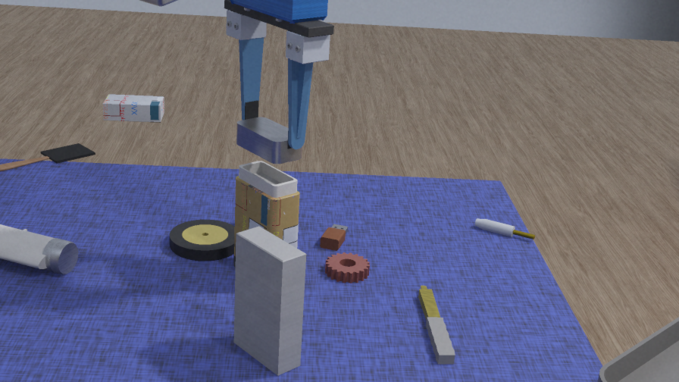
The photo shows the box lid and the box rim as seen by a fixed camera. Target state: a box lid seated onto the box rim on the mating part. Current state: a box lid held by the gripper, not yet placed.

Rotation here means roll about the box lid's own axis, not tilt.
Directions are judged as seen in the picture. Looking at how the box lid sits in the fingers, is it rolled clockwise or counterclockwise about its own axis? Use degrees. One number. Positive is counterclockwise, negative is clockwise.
0.0
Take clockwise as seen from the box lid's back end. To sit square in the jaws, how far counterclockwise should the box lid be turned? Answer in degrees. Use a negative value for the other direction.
0.0
